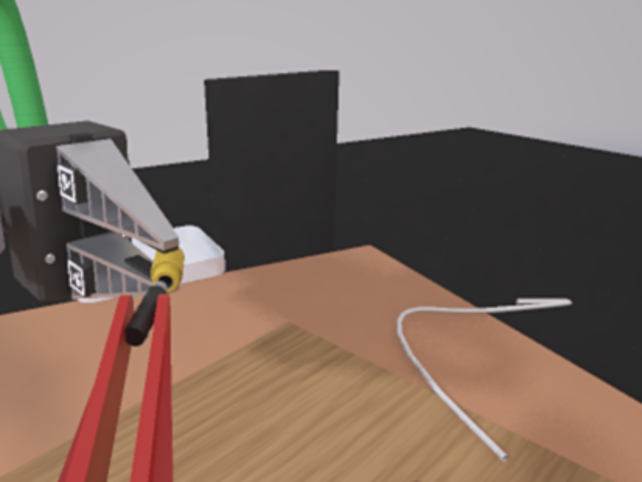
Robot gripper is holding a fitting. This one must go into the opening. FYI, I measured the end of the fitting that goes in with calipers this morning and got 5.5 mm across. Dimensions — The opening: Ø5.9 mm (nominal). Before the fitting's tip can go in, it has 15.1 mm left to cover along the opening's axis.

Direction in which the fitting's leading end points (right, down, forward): [0.15, -0.39, 0.91]

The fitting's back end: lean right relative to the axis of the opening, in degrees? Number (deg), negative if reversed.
-9.3

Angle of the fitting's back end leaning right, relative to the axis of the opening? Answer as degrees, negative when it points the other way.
-9.3
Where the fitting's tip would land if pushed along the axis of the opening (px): (163, 269)

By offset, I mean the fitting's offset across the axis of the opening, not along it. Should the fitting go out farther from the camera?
Yes

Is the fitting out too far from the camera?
No
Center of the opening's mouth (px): (165, 282)
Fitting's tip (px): (160, 287)

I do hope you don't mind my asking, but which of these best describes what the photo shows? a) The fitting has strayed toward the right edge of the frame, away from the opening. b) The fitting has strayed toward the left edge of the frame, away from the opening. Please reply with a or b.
b

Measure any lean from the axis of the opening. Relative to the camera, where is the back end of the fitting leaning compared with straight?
Away from the camera

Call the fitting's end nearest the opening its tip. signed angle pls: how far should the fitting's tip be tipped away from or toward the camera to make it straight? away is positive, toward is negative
+2.5°
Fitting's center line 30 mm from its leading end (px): (136, 332)
